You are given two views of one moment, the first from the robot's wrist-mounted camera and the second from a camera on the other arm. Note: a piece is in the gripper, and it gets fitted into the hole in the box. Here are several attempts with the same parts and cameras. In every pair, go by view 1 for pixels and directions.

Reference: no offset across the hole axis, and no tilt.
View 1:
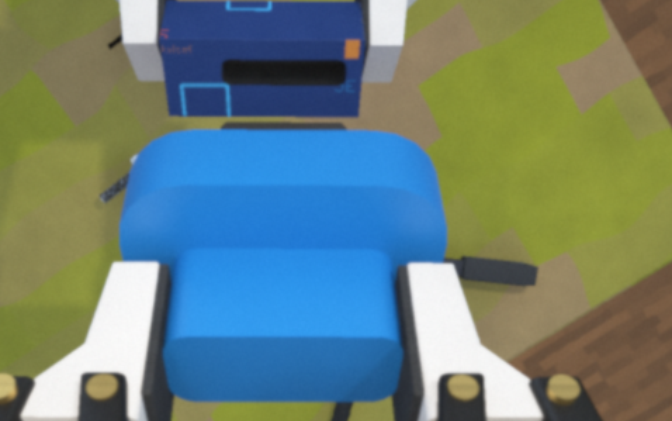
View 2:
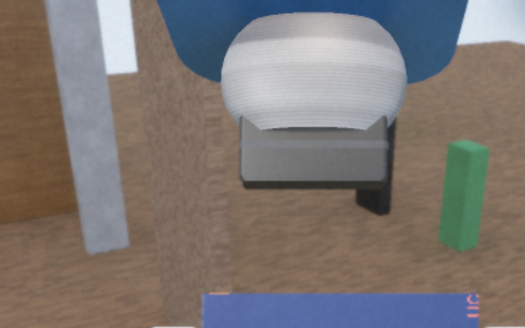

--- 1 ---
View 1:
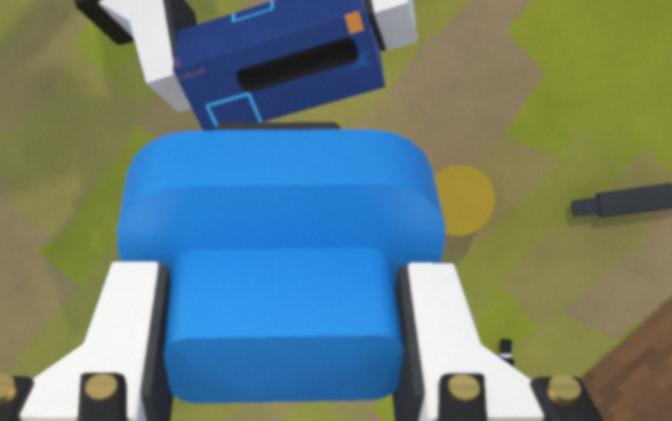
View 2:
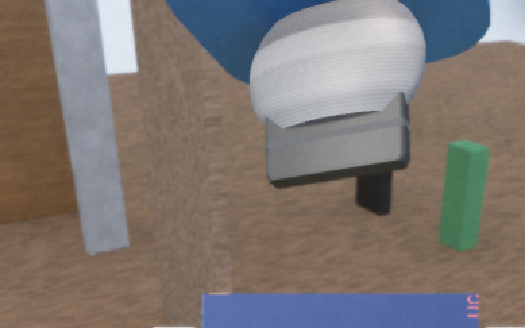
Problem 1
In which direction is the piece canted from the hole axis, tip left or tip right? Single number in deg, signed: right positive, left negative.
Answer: -1.3
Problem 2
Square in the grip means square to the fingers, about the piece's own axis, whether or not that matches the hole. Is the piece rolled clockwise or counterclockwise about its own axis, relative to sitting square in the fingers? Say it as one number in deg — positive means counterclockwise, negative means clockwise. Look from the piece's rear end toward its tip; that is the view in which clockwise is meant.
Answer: 0.0
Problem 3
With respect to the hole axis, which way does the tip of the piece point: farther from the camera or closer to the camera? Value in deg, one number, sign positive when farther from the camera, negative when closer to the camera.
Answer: 0.0
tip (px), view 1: x=278, y=130

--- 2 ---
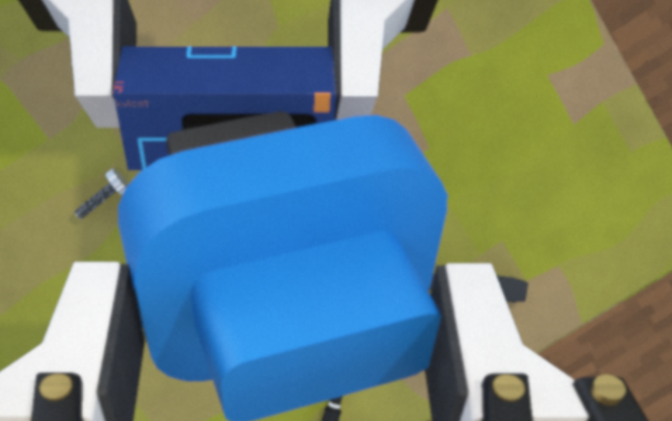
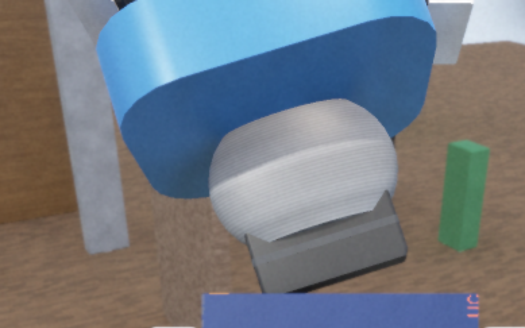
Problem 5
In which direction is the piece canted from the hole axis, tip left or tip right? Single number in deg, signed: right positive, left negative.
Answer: -17.8
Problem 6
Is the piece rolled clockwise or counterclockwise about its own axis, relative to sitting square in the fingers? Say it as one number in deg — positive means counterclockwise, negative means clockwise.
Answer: -0.1
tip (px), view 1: x=227, y=129
